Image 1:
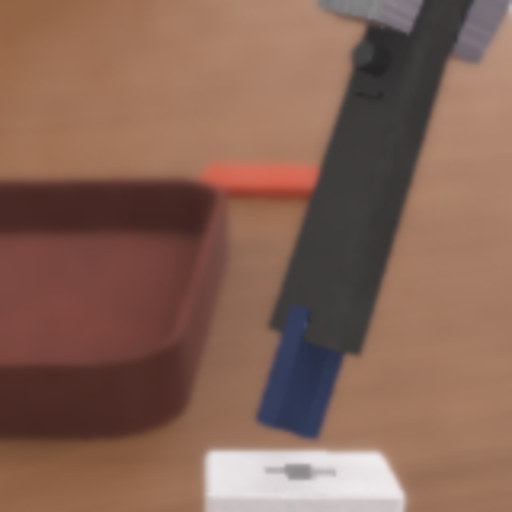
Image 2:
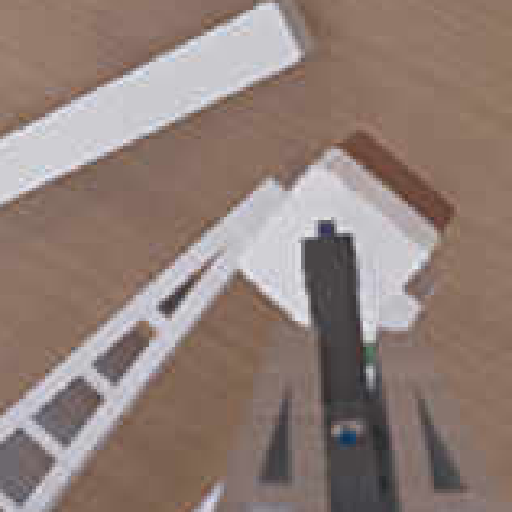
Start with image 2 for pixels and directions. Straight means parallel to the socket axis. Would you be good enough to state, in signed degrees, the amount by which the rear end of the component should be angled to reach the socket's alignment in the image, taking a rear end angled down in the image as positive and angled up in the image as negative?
-5°
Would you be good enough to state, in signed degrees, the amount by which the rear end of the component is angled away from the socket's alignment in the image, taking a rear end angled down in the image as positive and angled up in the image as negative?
+5°
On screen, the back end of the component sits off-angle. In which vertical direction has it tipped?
Down
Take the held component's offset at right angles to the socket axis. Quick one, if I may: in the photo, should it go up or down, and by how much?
Down, 3 mm
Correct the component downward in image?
Yes
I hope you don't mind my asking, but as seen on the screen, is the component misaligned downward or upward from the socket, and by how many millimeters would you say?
Upward, 3 mm
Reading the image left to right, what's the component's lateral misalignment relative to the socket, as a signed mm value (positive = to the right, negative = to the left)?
+1 mm
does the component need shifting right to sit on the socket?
no
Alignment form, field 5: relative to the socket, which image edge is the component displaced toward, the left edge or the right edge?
Right edge
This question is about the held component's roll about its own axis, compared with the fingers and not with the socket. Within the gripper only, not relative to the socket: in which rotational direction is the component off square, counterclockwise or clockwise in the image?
Counterclockwise
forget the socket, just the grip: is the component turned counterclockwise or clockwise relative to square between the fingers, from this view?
counterclockwise
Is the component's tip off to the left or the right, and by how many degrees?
The left, 16°
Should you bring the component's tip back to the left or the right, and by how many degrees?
The right, 16°
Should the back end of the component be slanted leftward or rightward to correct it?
It should be slanted leftward.
